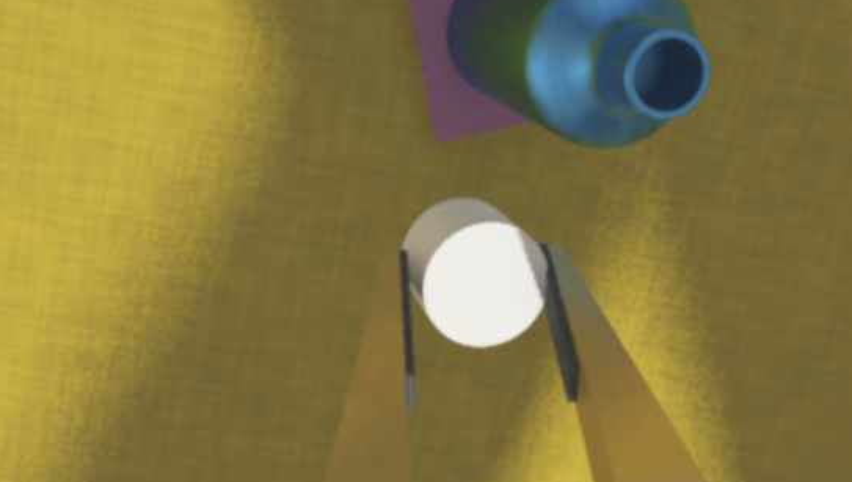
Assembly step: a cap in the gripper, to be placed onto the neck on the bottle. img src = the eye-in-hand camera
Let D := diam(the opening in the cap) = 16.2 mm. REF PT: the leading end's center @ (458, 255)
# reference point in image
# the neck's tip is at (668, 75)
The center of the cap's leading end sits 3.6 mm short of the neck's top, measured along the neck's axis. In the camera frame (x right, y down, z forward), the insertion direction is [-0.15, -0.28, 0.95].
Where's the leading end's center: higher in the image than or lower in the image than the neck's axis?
lower
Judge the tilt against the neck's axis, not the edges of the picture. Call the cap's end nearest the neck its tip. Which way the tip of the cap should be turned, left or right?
It should be turned to the right.
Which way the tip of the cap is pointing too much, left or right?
It points too much to the left.
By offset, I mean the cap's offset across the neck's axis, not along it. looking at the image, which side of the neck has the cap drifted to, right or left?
left
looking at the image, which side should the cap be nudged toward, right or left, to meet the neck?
right
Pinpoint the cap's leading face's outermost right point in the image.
(515, 251)
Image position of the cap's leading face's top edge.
(460, 197)
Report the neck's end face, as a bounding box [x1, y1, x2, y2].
[625, 29, 711, 120]
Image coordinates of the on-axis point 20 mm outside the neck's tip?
(727, 91)
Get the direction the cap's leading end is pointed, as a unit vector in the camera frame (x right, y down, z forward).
[-0.19, -0.27, 0.94]
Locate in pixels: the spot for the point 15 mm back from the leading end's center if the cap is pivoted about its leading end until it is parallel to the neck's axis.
(481, 284)
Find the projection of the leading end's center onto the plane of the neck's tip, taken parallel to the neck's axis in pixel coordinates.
(454, 248)
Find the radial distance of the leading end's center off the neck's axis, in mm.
44.8 mm
